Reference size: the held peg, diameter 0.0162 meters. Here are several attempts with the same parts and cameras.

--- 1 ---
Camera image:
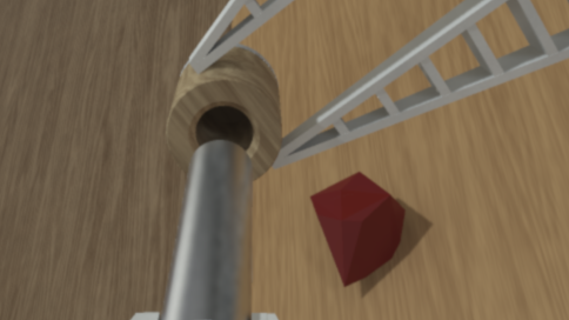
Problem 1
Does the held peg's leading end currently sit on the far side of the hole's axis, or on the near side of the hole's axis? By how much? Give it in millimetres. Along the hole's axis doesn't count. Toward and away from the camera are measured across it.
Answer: 0 mm

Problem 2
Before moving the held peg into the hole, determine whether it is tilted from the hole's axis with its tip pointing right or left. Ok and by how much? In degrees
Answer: 0 degrees

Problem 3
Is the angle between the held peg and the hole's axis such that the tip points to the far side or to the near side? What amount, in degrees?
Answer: 0 degrees

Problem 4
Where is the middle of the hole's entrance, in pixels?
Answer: [224, 135]

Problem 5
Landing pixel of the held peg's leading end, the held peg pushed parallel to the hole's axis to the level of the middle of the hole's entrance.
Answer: [224, 135]

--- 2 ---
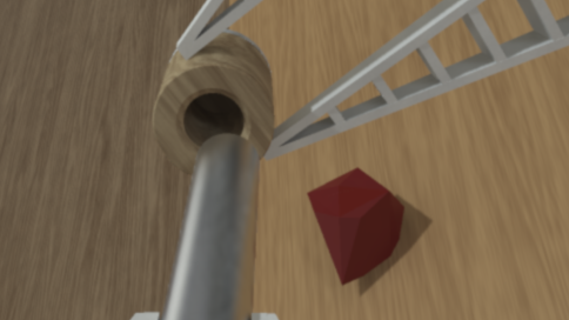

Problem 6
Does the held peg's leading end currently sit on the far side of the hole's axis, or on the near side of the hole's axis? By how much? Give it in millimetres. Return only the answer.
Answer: Far side, 4 mm

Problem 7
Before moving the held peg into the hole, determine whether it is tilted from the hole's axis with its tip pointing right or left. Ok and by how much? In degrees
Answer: Right, 1 degree

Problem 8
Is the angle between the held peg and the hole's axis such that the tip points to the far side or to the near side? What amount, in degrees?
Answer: Near side, 2 degrees

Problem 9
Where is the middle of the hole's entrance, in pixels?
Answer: [213, 124]

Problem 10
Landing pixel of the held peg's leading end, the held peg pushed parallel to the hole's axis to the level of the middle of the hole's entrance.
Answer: [229, 139]

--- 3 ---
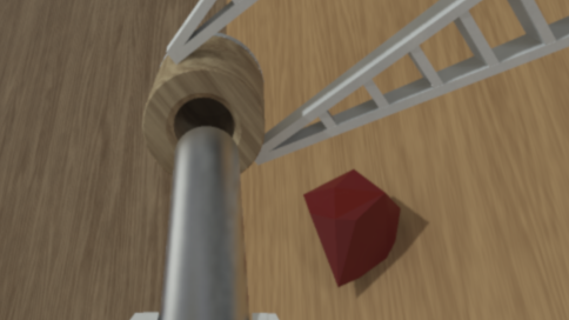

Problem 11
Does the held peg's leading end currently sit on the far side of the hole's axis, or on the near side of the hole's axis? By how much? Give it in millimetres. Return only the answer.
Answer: Far side, 1 mm

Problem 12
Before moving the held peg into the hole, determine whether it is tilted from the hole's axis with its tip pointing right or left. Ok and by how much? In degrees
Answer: Left, 3 degrees

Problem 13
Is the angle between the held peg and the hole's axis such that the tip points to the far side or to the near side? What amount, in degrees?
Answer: Near side, 3 degrees

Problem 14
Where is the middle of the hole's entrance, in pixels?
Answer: [203, 129]

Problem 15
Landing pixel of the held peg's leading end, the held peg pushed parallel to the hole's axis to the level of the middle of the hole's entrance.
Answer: [209, 135]

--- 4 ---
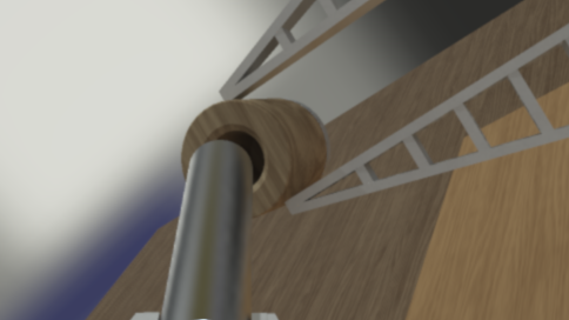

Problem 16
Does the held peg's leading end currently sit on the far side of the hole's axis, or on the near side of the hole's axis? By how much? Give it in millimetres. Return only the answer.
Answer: Near side, 2 mm

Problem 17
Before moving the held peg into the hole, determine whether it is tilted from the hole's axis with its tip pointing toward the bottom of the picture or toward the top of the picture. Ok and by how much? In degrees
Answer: Up, 23 degrees

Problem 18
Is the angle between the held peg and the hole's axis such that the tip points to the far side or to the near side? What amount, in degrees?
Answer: Far side, 17 degrees

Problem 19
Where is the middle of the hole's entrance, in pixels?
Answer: [233, 161]

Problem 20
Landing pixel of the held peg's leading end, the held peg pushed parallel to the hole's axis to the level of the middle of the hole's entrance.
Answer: [240, 162]

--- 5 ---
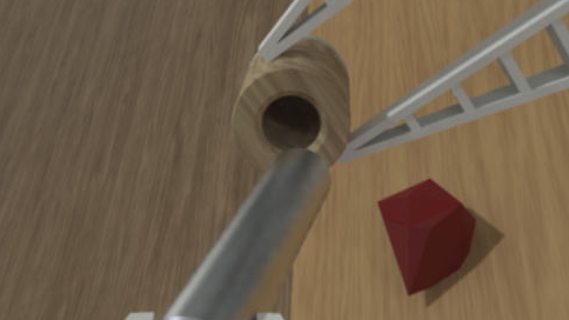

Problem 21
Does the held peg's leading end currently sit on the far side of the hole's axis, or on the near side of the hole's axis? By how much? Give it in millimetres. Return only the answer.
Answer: Far side, 5 mm

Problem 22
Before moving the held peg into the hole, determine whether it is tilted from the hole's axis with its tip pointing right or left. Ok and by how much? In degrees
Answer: Right, 11 degrees

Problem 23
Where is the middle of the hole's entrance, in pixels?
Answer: [290, 126]

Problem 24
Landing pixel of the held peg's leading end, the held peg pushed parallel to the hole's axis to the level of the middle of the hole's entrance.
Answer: [305, 144]

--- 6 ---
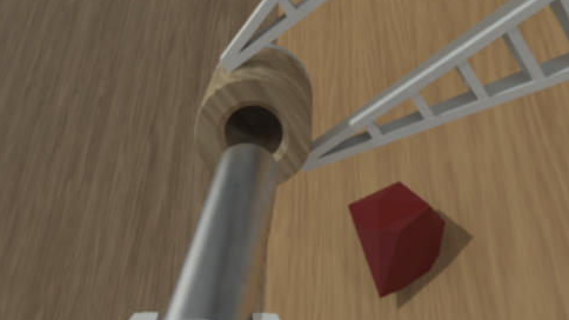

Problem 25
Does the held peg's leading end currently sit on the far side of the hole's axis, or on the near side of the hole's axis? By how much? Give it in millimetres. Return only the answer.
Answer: Far side, 2 mm

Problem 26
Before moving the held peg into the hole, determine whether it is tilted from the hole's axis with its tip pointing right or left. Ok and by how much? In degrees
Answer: Right, 2 degrees

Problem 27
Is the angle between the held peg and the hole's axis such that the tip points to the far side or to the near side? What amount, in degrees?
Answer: 0 degrees

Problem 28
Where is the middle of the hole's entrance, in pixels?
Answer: [252, 136]

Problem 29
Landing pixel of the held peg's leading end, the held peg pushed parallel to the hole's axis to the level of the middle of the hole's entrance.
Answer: [253, 143]

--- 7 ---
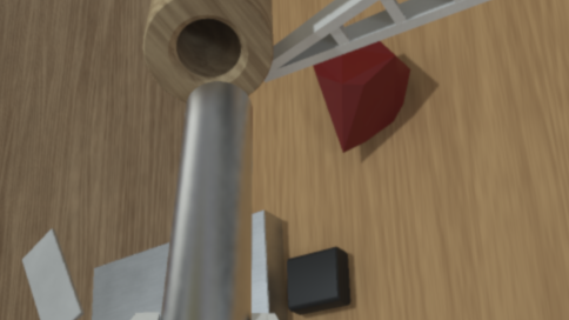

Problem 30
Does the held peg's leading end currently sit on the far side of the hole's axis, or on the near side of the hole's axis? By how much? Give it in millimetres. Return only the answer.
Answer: Far side, 5 mm

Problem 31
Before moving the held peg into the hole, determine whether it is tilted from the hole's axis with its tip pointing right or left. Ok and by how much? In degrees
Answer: 0 degrees

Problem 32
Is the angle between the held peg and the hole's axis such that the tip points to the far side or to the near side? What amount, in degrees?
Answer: 0 degrees

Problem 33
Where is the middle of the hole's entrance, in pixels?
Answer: [208, 52]

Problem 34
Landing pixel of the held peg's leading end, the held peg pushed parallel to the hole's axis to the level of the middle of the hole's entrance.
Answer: [221, 72]
